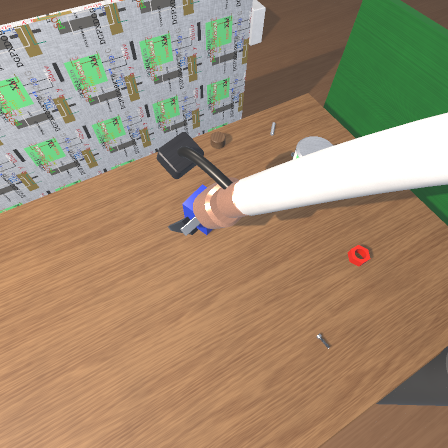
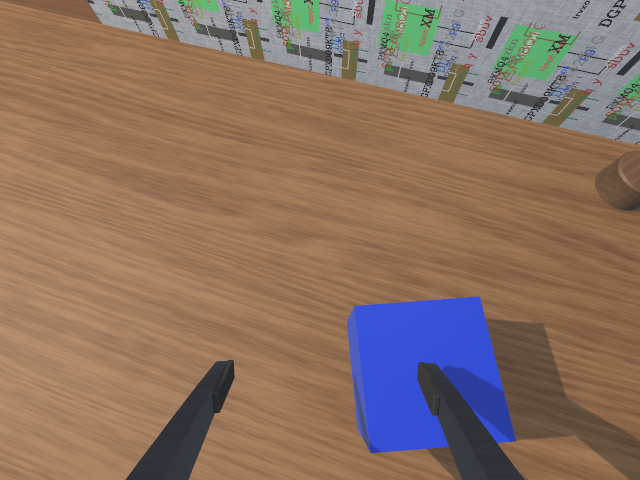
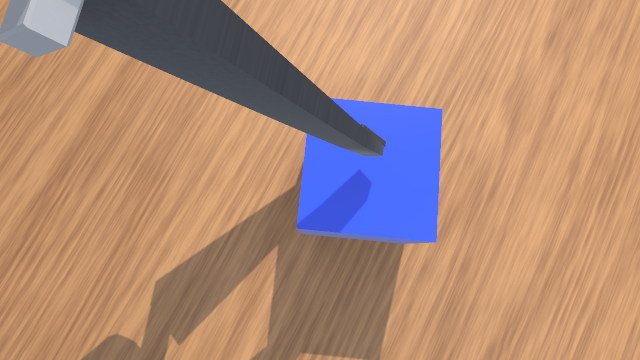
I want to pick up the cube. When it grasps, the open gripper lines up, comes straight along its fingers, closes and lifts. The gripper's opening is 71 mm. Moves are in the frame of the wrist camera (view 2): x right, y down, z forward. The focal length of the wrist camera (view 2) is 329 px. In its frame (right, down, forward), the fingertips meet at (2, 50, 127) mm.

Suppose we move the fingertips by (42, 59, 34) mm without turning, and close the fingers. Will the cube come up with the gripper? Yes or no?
No

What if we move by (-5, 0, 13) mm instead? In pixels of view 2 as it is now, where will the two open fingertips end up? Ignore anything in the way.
(231, 357) and (397, 358)

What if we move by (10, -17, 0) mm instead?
(261, 325) and (444, 326)

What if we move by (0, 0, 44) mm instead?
(256, 335) and (392, 336)

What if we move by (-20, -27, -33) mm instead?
(134, 321) and (380, 323)

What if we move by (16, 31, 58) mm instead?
(288, 383) and (414, 384)

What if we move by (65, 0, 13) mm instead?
(394, 356) and (562, 358)

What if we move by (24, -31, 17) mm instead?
(299, 283) and (461, 284)
